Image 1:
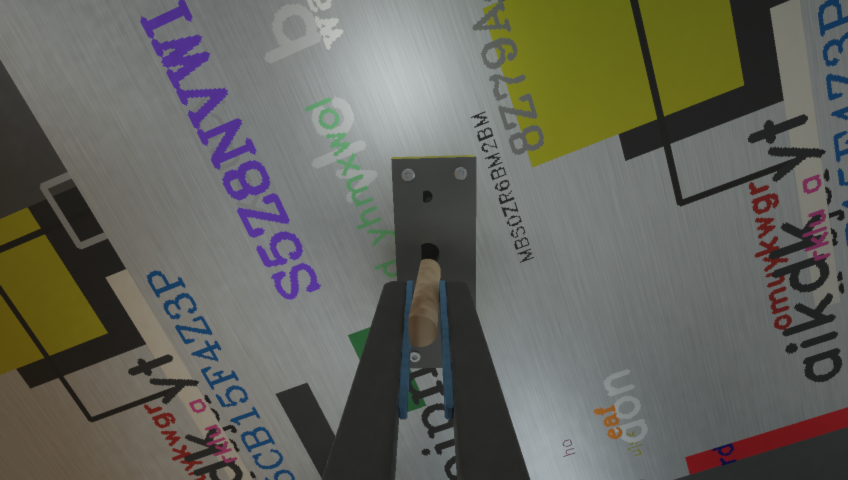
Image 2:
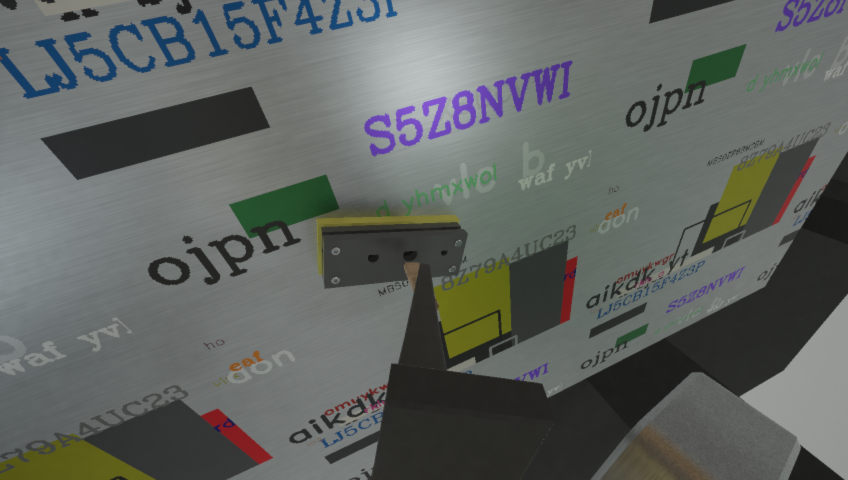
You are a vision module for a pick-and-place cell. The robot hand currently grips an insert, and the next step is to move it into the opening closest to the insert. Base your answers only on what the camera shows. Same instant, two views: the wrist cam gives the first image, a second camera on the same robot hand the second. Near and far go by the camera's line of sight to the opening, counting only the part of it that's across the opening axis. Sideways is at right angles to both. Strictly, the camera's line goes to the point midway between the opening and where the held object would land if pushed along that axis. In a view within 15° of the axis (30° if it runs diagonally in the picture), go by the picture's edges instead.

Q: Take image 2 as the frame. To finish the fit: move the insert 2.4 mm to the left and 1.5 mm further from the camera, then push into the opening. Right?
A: No. That move goes the wrong way. Swing the insert's tail end 3.3 deg to the right and 6.6 deg further from the camera, pivoting on its leading end. Move the insert 2.4 mm to the right and 1.5 mm further from the camera. Then guide it straight in.
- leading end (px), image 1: (428, 270)
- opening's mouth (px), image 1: (428, 254)
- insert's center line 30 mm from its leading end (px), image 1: (420, 319)
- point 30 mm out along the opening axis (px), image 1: (428, 281)
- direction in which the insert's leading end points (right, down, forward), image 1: [0.06, -0.31, 0.95]
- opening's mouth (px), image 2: (410, 254)
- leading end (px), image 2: (411, 266)
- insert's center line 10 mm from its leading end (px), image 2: (416, 276)
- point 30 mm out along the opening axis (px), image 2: (430, 288)
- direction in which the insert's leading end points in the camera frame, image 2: [-0.26, -0.45, 0.86]
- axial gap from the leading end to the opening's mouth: 10.7 mm
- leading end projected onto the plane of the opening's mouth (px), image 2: (405, 255)
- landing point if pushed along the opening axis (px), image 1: (427, 261)
